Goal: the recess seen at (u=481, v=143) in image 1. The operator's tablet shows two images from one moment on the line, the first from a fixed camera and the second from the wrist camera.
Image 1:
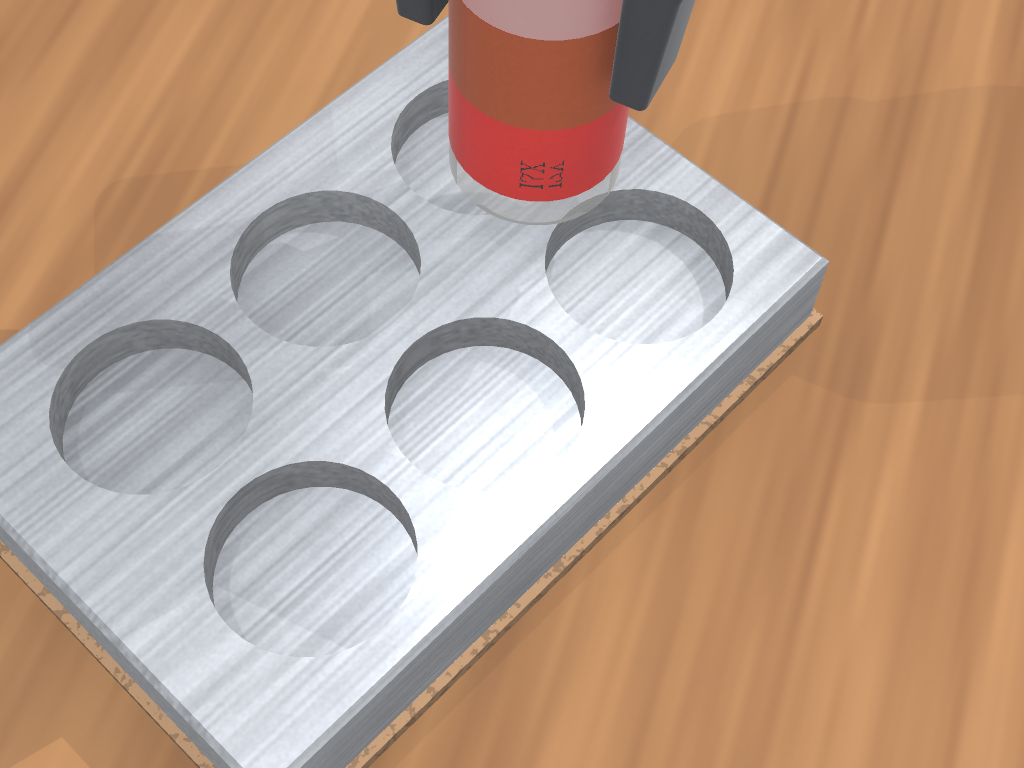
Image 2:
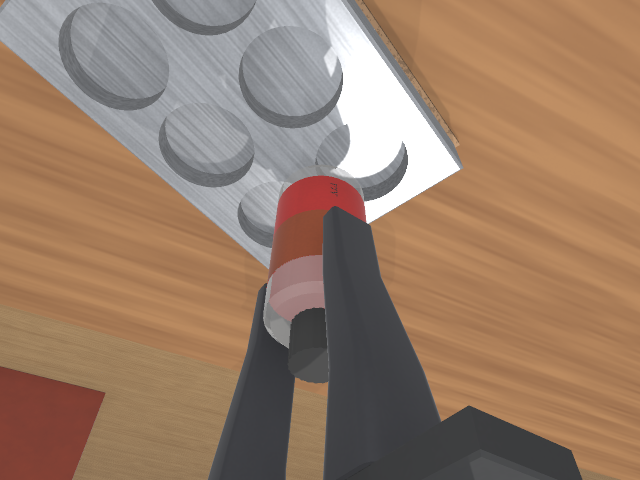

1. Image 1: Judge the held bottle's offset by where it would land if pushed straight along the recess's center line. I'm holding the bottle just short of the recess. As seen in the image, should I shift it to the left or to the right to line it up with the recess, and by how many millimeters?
To the left, 9.3 mm
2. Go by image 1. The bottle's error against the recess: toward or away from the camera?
Toward
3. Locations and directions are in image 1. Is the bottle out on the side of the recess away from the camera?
No
